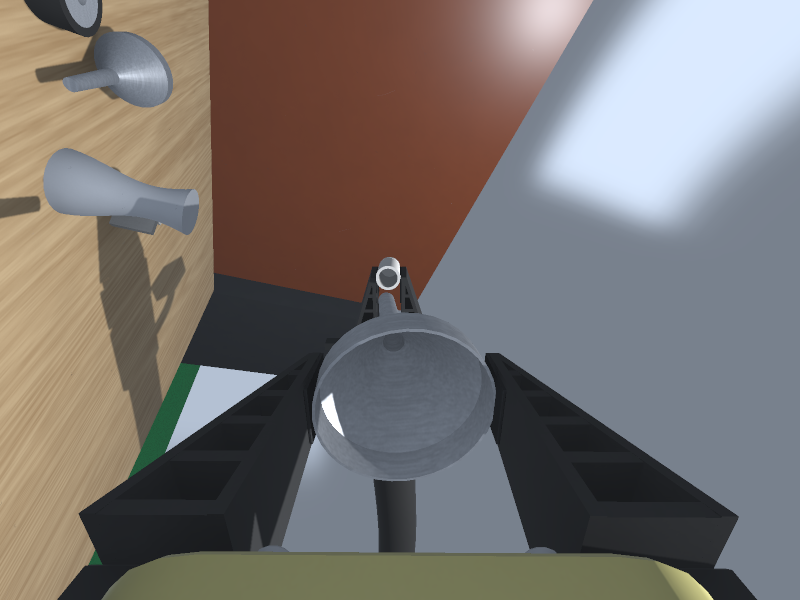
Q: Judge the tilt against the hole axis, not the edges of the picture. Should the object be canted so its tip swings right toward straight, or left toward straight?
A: Right
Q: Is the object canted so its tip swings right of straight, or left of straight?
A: Left
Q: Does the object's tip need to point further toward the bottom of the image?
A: Yes
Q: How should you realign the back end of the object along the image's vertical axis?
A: Tilt it up
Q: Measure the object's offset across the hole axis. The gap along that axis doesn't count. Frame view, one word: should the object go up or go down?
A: up
